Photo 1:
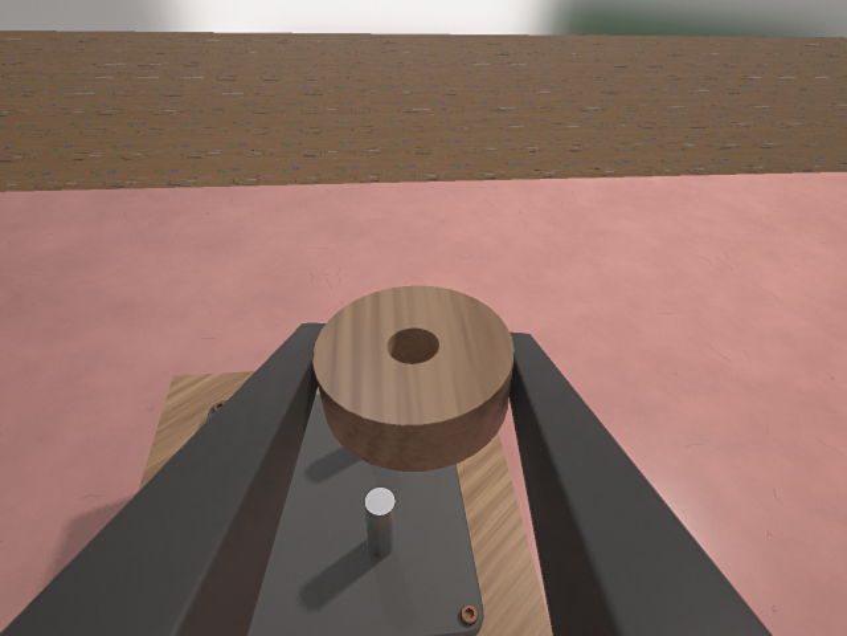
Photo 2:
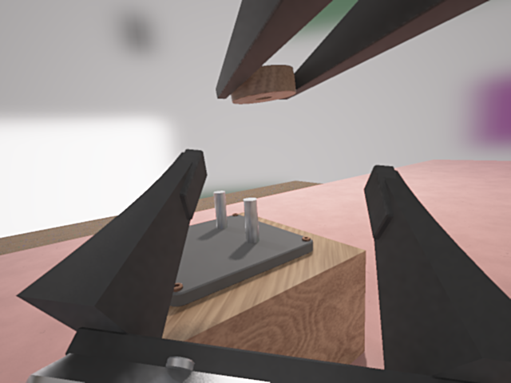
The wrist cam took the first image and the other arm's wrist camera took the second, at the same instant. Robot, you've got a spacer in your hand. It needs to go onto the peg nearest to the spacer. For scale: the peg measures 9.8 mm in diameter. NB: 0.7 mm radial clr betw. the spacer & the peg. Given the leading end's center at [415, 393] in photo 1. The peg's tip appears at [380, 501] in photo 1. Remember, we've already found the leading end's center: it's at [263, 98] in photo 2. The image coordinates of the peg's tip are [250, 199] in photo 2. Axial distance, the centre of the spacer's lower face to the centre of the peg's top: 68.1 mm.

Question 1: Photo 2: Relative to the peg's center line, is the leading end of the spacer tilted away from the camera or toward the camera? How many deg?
Away, 1°
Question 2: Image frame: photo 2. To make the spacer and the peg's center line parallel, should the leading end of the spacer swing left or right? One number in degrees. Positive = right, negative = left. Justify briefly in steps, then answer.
Leading end at [263, 98]
10 mm back along its center line: [261, 82]
If it were straight, that would be at [262, 82]
The difference has a component of 1.2 px left
At about 1.54 px/mm, that's 1.2 / 1.54 = 0.8 mm
Its upper end leans asin(0.8 / 10) = 5° that way, so its leading end points right
So: -5
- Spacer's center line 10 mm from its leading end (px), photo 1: [414, 362]
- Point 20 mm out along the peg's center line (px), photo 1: [379, 467]
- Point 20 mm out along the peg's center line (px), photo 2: [248, 171]
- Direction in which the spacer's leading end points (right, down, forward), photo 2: [0.14, 0.97, 0.19]
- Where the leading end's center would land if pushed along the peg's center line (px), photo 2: [269, 199]
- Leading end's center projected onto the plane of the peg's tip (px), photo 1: [408, 533]
